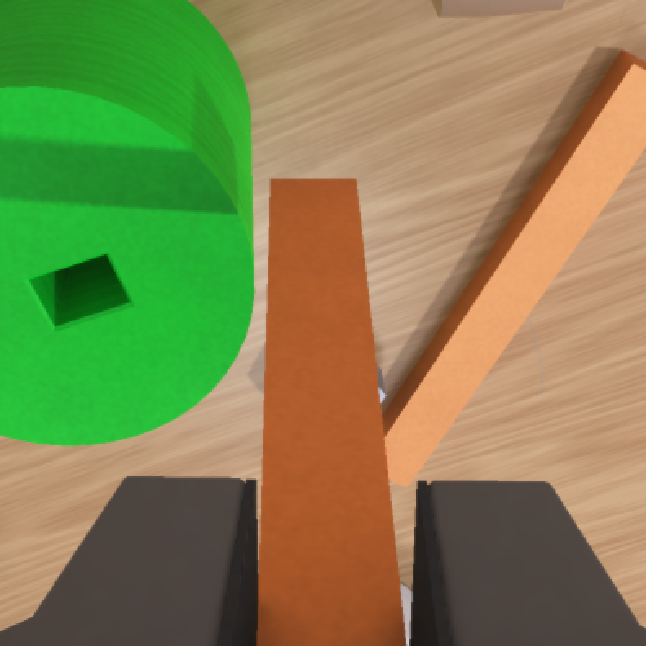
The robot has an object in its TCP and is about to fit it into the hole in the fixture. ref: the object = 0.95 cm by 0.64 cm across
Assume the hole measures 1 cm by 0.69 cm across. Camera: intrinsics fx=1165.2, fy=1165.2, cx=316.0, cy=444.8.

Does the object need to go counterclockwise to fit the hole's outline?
Yes
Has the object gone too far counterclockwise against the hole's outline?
No
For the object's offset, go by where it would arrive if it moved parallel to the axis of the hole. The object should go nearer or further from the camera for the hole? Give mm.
Further, 15.8 mm.
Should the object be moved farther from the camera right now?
Yes
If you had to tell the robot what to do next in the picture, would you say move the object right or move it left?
I'd say move it left.
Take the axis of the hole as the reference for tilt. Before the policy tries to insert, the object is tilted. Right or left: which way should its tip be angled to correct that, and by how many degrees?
Left, 2 degrees
